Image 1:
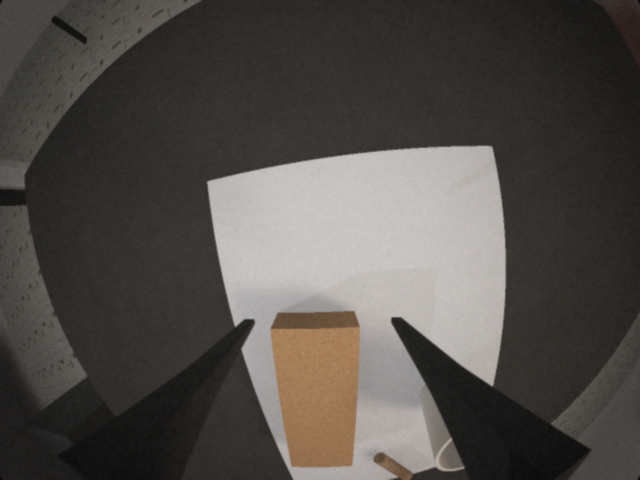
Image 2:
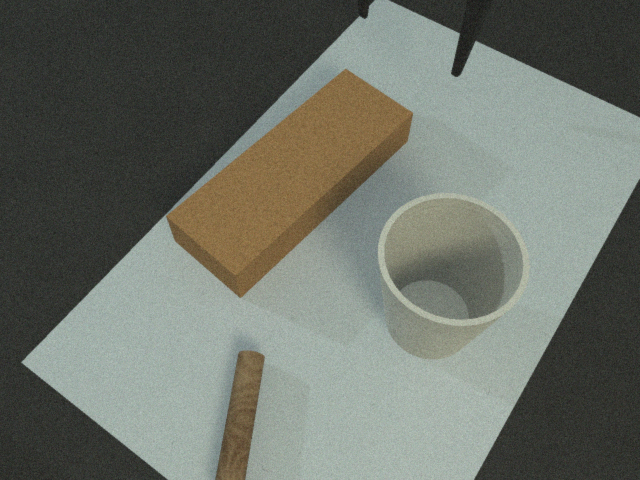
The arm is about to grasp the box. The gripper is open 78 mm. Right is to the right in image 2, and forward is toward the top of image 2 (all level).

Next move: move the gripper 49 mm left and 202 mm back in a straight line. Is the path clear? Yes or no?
No
